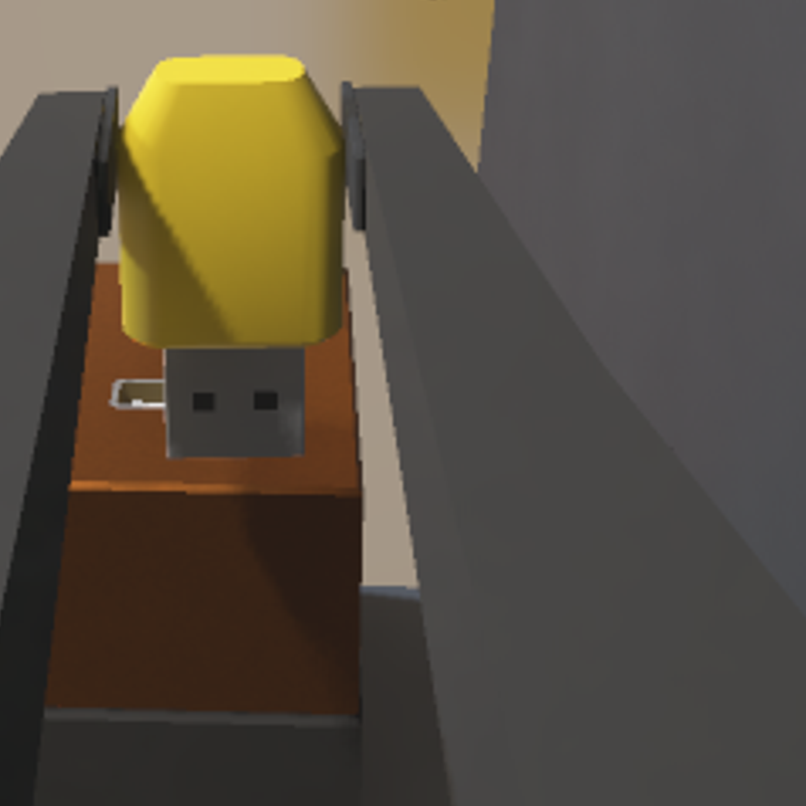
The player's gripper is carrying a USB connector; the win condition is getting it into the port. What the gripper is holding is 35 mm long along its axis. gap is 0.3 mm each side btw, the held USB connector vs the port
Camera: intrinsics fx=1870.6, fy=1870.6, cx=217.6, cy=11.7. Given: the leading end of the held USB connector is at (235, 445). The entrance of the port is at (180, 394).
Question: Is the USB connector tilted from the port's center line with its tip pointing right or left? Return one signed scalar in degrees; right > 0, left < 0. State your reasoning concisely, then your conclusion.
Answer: Tip at (235, 445)
30 mm back along its center line: (230, 126)
If it were straight, that would be at (237, 121)
The difference has a component of 7.4 px left
At about 12.1 px/mm, that's 7.4 / 12.1 = 0.6 mm
Its back end leans asin(0.6 / 30) = 1° that way, so its tip points right
So: 1

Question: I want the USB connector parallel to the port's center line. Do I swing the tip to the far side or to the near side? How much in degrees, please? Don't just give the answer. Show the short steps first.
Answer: Tip at (235, 445)
30 mm back along its center line: (230, 126)
If it were straight, that would be at (237, 121)
The difference has a component of 5.0 px to the near side
At about 4.02 px/mm, that's 5.0 / 4.02 = 1.2 mm
Its back end leans asin(1.2 / 30) = 2° that way, so its tip points to the far side
So: 2 deg to the near side

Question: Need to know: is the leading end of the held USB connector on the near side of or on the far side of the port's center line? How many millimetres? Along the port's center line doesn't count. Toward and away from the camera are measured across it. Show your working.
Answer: Tip at (235, 445), port at (180, 394)
Gap along the axis ≈ 8.4 mm
Pushed straight in, it lands at (234, 530)
Its miss has a component of 135.4 px to the near side
Scale that way ≈ 5.3 px/mm
Offset = 135.4 / 5.3 = 25.5 mm
So: 25.5 mm to the near side

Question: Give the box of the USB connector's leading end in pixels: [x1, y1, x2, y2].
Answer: [166, 431, 305, 460]

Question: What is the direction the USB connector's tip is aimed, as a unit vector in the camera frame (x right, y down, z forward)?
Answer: [0.02, 0.95, 0.31]

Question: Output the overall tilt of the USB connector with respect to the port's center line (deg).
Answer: 3
